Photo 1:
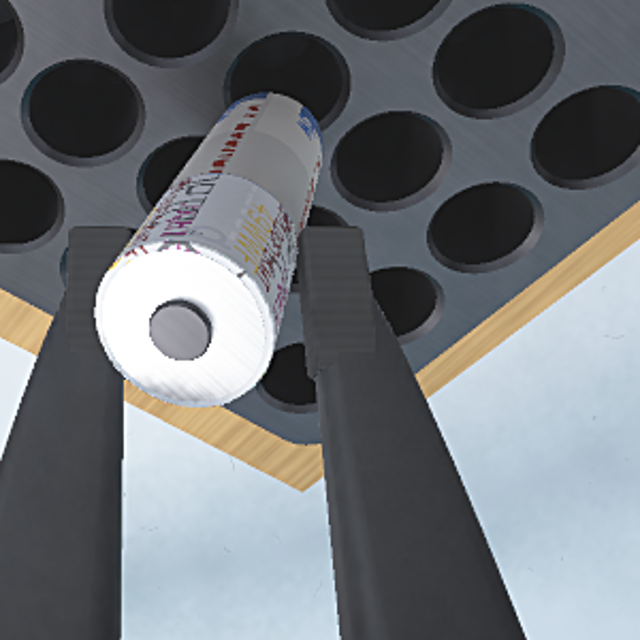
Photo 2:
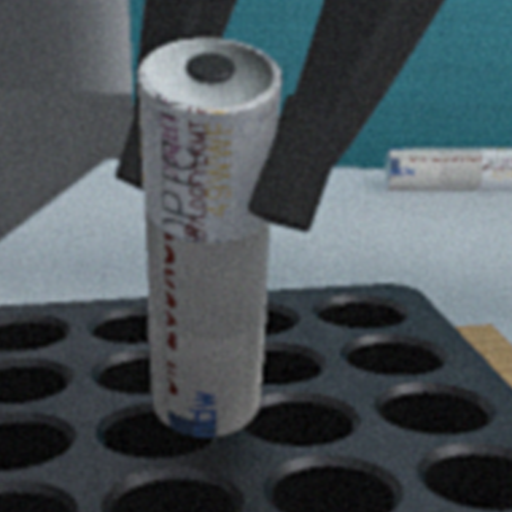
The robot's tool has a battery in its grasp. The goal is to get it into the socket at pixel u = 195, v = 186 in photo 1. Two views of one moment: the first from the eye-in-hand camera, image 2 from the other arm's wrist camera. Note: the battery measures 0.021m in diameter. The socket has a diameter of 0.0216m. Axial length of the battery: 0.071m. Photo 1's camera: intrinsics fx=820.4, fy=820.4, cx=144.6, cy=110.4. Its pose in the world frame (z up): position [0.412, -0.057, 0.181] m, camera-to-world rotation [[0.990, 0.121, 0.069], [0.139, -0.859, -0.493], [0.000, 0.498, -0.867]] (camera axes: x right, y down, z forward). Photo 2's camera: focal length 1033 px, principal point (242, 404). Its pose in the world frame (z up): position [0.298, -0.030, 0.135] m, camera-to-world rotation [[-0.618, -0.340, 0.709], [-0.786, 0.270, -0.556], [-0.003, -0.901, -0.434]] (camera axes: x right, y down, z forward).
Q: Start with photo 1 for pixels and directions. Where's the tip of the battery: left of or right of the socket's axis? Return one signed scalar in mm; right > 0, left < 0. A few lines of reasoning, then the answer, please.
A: Tip at (268, 145), socket at (195, 186)
Gap along the axis ≈ 4.3 mm
Pushed straight in, it lands at (265, 133)
Its miss has a component of 77.3 px right
Scale that way ≈ 5.01 px/mm
Offset = 77.3 / 5.01 = 15.4 mm
=> +15.4
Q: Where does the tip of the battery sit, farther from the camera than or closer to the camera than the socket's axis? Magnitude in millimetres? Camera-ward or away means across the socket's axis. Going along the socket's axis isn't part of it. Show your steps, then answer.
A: Photo 1: tip at (268, 145), socket at (195, 186)
Photo 2: tip at (206, 398), socket at (299, 417)
Let g be the gap along the axis, d the offset away from photo 1's camera, and s the offset to the right in photo 1
s ≈ 15.4 mm
In photo 1 it looks -6.6 mm out along the axis: 0.58 g + 0.81 d - 0.06 s = -6.6
In photo 2 it looks 3.5 mm out along the axis: 0.9 g + 0.39 d + 0.22 s = 3.5
Solving: g = 4.6 mm, d = -10.3 mm
=> 10.3 mm closer
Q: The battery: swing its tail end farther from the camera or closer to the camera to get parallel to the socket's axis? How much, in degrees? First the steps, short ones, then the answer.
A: Tip at (268, 145)
50 mm back along its center line: (216, 254)
If it were straight, that would be at (314, 337)
The difference has a component of 78.0 px closer to the camera
At about 5.46 px/mm, that's 78.0 / 5.46 = 14.3 mm
Its tail end leans asin(14.3 / 50) = 17° that way, so its tip points farther from the camera
=> 17 degrees farther
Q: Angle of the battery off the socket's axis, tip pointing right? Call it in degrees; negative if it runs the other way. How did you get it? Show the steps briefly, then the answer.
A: Tip at (268, 145)
50 mm back along its center line: (216, 254)
If it were straight, that would be at (314, 337)
The difference has a component of 84.3 px left
At about 7.32 px/mm, that's 84.3 / 7.32 = 11.5 mm
Its tail end leans asin(11.5 / 50) = 13° that way, so its tip points right
=> +13
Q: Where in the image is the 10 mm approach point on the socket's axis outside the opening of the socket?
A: (198, 215)
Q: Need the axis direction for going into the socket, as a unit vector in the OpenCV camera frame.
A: [0.00, -0.50, 0.87]
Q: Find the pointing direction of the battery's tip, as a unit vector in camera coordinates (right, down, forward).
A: [0.28, -0.26, 0.93]
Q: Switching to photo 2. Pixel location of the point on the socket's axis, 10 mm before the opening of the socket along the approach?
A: (300, 371)
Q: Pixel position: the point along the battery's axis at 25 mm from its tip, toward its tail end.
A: (207, 302)
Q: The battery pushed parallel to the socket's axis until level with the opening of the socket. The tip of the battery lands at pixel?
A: (206, 417)
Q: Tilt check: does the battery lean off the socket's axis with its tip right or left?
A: left
